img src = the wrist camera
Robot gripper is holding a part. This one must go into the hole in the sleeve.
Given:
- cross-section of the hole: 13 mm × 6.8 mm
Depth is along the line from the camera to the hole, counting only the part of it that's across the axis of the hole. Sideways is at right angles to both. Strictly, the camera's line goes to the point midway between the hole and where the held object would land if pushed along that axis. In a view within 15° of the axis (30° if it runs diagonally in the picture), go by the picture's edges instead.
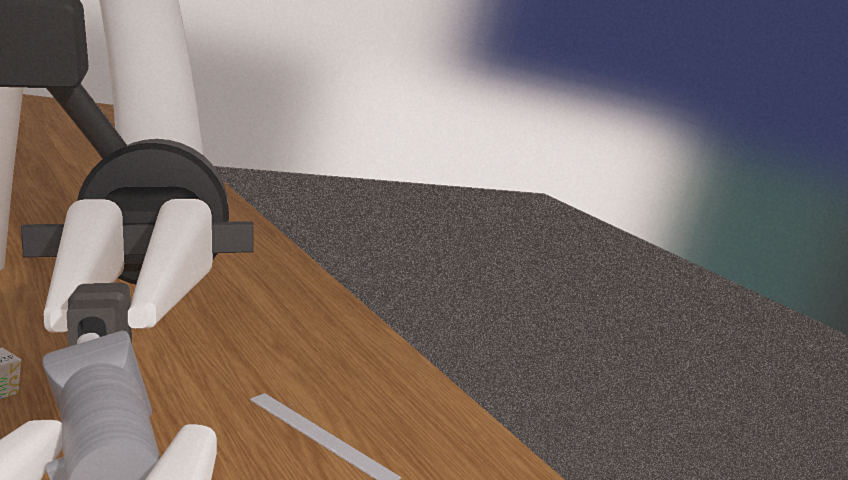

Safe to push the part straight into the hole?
No. Swing the part's back end 14 degrees left, pivoting on its tip. Turn it 13 degrees clockwise, as seen from its back end. Move the part 1 mm left and 4 mm farther from the camera. Then push it straight in.

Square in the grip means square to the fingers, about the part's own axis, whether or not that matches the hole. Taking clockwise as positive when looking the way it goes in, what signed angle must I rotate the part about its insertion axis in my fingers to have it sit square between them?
11°

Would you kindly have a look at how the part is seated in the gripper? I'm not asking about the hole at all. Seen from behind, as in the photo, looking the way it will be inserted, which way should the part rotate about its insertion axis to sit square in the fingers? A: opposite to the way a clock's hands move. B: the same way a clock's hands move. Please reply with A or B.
B

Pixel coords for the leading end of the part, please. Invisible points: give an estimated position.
(93, 354)

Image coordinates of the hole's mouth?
(92, 341)

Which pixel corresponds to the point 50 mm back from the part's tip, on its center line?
(114, 468)

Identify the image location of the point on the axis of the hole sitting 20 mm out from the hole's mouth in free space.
(79, 367)

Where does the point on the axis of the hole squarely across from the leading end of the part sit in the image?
(79, 366)

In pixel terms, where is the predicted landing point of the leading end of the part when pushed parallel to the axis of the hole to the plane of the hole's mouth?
(104, 330)
